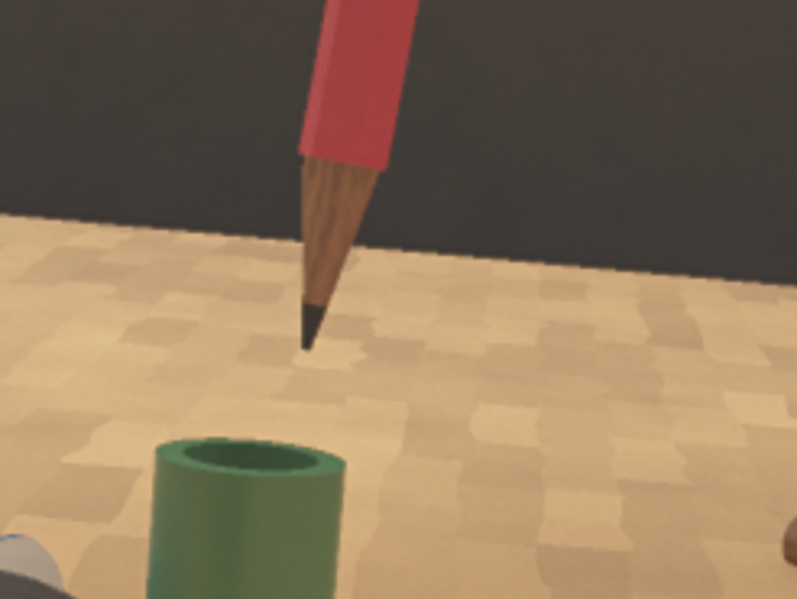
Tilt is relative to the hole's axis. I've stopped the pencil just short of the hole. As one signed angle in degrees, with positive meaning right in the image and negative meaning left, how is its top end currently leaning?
6°
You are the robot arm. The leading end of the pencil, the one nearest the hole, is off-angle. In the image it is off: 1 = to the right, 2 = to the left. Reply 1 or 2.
2
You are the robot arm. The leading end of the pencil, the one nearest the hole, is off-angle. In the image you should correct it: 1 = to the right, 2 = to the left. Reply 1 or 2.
1
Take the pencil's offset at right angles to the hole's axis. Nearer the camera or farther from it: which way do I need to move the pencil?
Nearer the camera.
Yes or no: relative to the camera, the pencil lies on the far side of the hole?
Yes
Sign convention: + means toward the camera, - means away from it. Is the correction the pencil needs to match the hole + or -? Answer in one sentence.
The correction is +.
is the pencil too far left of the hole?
no
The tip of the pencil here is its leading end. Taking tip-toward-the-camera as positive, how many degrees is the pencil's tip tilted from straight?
4 degrees
